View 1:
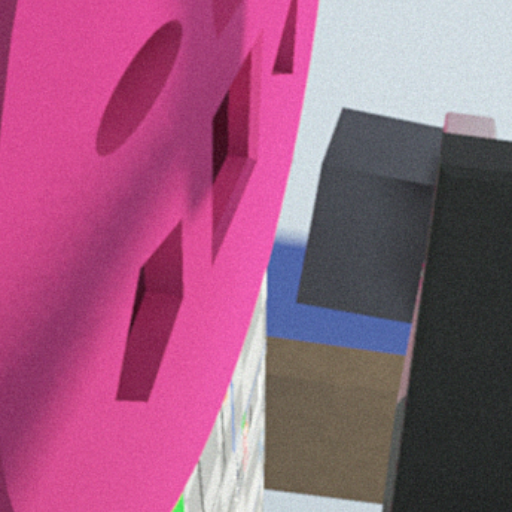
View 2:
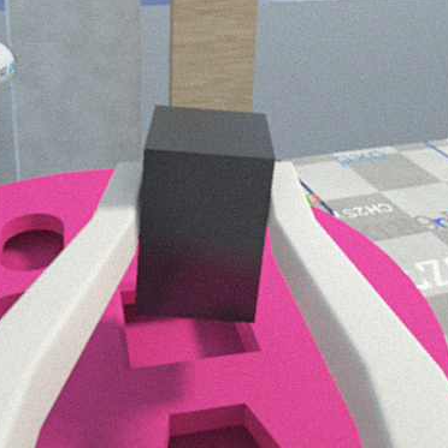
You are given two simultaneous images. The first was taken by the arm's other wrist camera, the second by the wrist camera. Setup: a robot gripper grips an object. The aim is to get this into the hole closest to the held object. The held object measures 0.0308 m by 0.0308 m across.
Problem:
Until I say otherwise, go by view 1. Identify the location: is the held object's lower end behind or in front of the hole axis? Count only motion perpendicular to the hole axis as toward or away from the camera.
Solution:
In front

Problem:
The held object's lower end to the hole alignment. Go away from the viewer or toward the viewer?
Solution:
Away

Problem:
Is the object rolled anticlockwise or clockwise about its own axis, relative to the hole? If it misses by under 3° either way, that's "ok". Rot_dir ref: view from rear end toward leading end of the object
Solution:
Clockwise

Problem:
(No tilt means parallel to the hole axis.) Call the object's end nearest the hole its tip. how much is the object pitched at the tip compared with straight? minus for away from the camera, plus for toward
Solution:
+2°

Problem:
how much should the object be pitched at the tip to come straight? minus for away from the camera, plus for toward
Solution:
-2°

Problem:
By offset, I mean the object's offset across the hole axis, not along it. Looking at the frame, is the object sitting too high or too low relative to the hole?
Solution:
Too low
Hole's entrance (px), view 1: (238, 142)
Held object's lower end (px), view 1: (320, 199)
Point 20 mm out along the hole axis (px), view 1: (328, 156)
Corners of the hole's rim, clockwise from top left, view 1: (261, 37), (256, 158), (214, 255), (215, 121)
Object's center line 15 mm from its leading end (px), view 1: (390, 212)
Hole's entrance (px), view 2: (182, 314)
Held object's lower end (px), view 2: (196, 283)
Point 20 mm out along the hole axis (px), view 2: (183, 258)
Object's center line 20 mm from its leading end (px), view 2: (202, 219)
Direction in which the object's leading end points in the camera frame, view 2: [-0.09, 0.95, 0.30]
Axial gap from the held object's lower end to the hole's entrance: 0.0208 m
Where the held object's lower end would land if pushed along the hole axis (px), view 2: (194, 344)
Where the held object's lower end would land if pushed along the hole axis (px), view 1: (220, 184)

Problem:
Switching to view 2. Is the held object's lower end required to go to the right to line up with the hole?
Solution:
No

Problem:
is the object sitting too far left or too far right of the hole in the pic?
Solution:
too far right

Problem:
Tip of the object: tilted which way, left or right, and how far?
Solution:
3° to the left

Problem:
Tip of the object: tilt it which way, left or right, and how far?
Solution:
3° to the right

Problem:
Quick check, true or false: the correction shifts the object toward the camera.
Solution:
False
